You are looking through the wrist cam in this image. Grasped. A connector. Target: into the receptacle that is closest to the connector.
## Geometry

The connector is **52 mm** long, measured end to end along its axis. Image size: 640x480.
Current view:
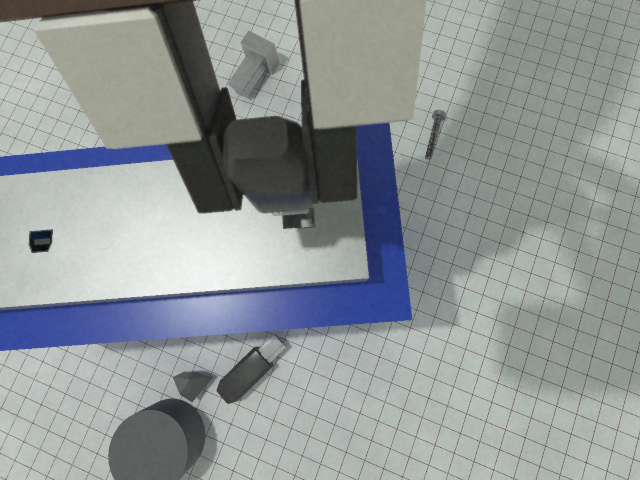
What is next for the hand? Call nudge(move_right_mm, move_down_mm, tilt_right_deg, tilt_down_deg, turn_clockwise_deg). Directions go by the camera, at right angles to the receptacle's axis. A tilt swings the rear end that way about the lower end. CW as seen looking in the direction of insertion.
nudge(0.1, -0.1, 0, 0, 0)
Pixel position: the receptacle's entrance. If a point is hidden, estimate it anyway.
(297, 218)
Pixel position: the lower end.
(290, 205)
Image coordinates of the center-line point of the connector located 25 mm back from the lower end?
(278, 180)
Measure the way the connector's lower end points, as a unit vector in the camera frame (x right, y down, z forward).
[0.05, 0.17, 0.98]
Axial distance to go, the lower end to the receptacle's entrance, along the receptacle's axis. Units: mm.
Unclear when looking along the axis: about 15 to 31 mm. A side view would settle it.
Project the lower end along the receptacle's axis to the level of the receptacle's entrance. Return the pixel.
(297, 219)
